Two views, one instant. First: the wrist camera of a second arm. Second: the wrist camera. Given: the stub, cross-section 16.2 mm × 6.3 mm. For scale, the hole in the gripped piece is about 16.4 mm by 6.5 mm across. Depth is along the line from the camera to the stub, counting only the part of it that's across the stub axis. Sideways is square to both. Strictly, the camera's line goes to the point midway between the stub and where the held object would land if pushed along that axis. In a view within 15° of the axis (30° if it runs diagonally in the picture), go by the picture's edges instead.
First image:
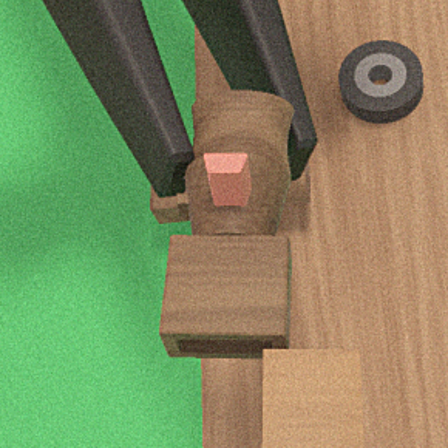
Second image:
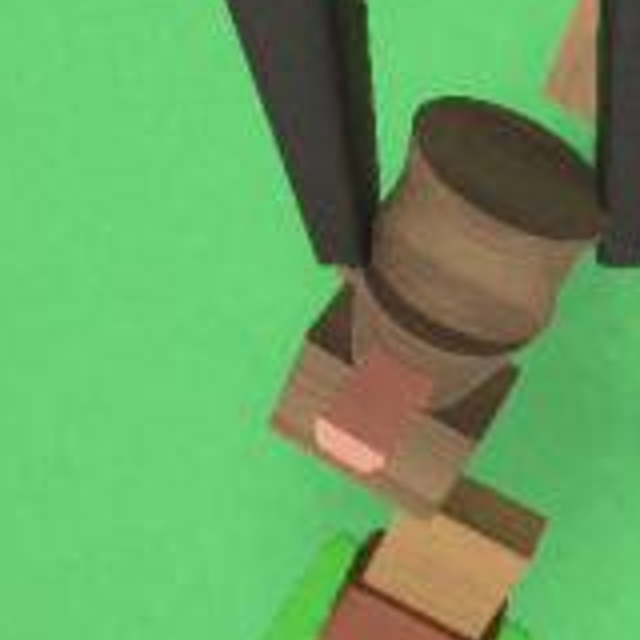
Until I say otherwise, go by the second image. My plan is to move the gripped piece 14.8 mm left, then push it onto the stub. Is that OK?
No. That move goes the wrong way. Swing the gripped piece's rear end 2° left, pivoting on its leading end. Turn it 3° counterclockwise, as seen from its rear end. Move the gripped piece 14.8 mm right. Then slide it straight on.
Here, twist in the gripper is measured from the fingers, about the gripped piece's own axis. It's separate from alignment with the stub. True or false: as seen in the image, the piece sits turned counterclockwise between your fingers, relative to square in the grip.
False
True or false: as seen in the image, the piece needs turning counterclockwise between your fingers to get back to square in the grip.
True
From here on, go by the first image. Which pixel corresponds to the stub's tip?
(310, 355)
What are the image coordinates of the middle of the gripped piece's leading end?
(225, 346)
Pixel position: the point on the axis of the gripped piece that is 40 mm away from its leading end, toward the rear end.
(239, 150)
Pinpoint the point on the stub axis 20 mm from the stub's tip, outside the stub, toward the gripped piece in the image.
(309, 248)
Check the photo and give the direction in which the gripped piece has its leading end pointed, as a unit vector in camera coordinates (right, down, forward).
[-0.04, 0.80, -0.59]
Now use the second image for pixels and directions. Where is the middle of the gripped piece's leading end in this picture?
(369, 440)
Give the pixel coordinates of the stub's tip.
(478, 506)
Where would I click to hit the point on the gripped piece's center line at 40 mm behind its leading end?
(480, 231)
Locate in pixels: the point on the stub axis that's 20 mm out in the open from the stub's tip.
(531, 416)
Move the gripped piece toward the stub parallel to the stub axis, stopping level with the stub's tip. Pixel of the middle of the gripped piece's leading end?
(366, 447)
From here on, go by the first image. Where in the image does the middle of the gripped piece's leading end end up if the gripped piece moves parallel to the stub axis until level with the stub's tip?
(224, 355)
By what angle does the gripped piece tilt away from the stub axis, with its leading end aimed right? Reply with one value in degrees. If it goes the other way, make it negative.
-2
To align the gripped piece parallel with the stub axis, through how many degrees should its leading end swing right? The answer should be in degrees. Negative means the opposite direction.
+2
